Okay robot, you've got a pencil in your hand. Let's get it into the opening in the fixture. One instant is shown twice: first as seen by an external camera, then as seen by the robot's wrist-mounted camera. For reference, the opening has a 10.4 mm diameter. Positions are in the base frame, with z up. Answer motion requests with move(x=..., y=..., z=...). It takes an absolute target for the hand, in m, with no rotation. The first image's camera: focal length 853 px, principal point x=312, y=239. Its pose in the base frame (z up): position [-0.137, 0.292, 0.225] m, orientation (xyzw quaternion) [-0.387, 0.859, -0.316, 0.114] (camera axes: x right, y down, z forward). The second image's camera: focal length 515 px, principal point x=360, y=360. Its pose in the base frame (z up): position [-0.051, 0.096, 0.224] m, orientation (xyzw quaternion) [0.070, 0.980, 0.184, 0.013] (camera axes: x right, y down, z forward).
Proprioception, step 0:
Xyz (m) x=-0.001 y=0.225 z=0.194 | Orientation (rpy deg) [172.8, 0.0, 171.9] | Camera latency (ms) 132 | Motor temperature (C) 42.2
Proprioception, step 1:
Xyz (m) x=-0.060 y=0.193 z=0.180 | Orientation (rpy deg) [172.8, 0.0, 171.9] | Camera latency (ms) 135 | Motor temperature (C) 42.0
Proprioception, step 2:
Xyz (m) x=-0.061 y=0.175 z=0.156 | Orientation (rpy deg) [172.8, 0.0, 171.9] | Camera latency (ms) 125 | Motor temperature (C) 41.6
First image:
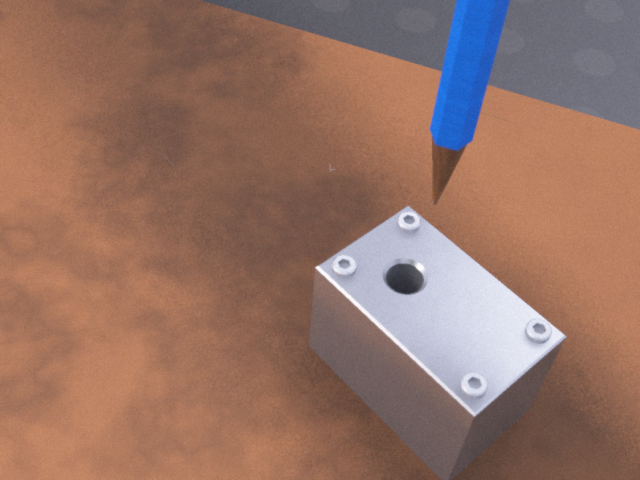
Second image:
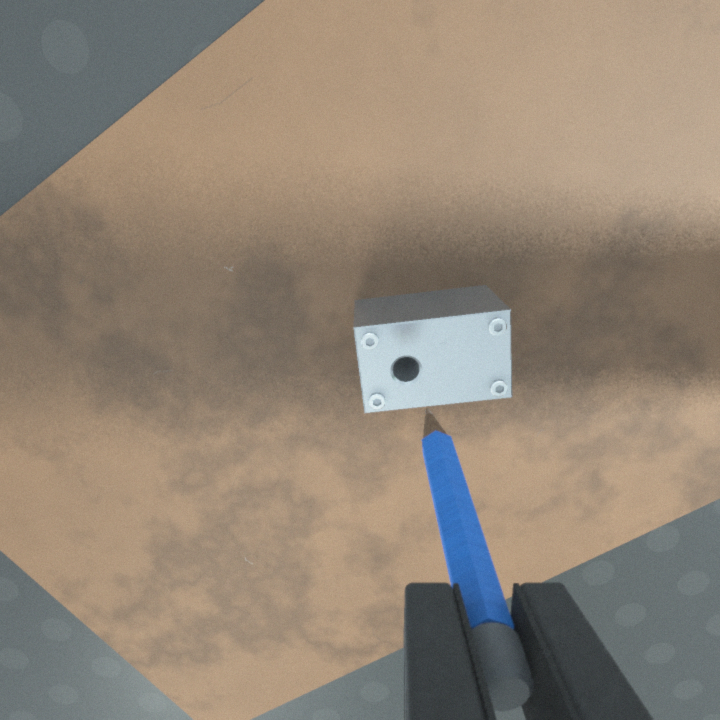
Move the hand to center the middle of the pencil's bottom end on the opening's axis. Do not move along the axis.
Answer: move(x=-0.057, y=0.175, z=0.156)

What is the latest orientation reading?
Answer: [172.8, 0.0, 171.9]

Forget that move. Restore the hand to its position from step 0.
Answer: move(x=-0.001, y=0.225, z=0.194)

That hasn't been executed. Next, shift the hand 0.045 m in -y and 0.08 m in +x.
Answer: move(x=0.019, y=0.130, z=0.156)
